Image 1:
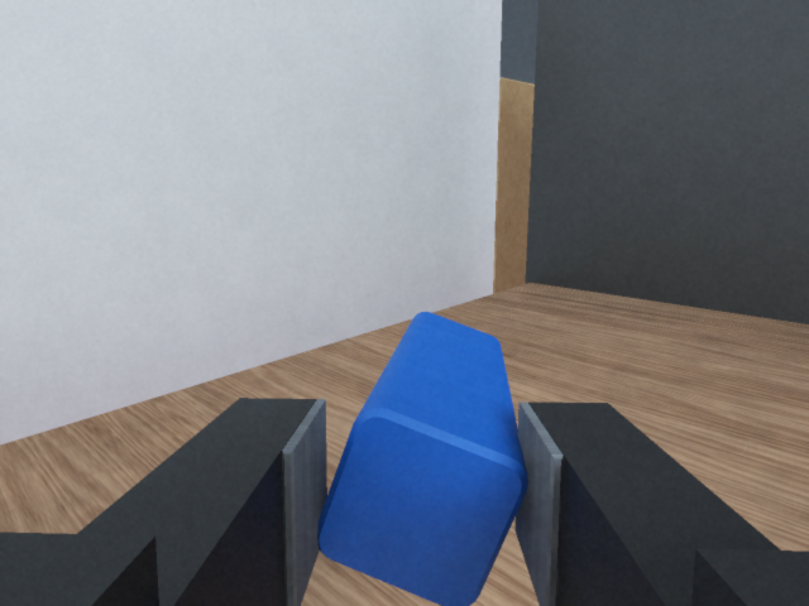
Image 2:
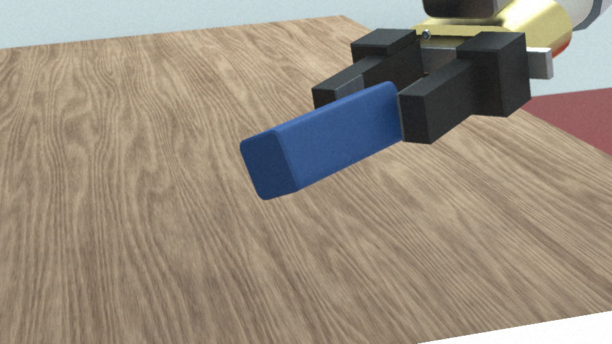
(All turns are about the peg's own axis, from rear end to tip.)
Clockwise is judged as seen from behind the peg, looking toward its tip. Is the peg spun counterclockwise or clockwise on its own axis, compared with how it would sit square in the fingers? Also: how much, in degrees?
20 deg clockwise
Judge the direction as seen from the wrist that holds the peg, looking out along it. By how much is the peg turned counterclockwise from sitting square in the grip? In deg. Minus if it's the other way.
-20
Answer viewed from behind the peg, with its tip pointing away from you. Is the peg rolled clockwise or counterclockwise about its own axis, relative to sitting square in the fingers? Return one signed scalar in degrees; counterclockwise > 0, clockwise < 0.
-20
